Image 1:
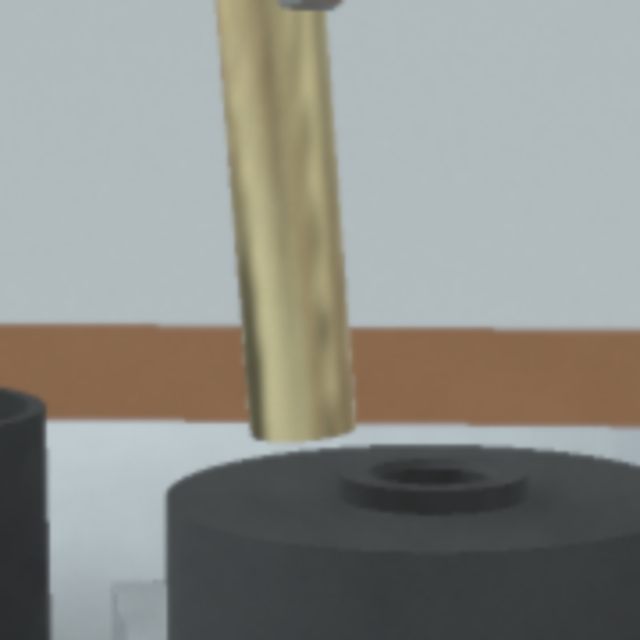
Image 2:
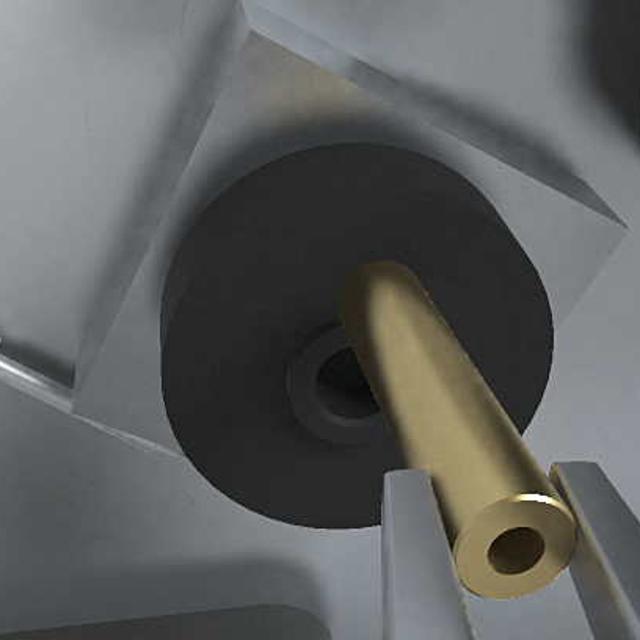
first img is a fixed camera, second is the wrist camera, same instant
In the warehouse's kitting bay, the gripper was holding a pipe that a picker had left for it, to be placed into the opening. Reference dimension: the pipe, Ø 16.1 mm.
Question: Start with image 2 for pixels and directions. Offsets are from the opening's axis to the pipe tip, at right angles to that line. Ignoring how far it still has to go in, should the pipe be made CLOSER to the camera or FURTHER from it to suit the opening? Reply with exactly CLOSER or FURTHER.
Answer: FURTHER
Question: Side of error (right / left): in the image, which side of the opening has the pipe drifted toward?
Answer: Right
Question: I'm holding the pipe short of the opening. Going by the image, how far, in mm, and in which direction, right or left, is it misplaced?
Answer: 9.1 mm, right
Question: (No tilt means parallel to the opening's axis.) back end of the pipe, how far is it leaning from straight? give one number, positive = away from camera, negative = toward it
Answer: -3°
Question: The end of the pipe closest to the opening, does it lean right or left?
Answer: It leans left.
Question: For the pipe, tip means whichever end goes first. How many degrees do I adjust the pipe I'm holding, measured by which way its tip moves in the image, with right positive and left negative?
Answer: 3°
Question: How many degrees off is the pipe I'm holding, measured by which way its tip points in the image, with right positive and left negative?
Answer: -3°
